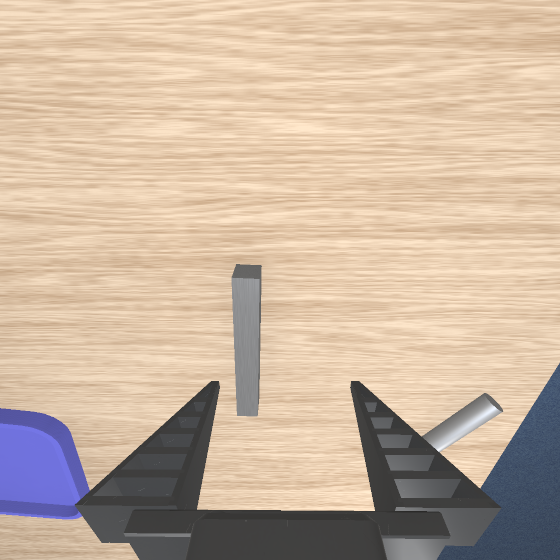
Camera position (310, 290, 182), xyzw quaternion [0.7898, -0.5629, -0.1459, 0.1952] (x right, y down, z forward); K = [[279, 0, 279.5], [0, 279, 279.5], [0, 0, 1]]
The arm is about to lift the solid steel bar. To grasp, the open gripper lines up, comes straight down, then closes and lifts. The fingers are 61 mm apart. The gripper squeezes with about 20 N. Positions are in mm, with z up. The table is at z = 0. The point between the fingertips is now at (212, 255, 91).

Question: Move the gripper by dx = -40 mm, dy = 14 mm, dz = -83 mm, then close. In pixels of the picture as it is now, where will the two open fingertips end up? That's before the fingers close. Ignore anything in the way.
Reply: (212, 329) and (289, 329)

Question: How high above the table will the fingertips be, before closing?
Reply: 8 mm

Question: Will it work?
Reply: Yes

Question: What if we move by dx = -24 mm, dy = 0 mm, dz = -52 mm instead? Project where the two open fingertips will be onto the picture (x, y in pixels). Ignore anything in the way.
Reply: (226, 346) and (318, 345)

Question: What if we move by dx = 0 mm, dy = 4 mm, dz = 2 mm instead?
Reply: (210, 384) and (343, 384)

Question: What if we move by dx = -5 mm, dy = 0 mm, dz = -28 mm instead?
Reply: (227, 349) and (335, 349)

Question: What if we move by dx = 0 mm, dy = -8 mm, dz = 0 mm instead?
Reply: (236, 388) and (366, 388)
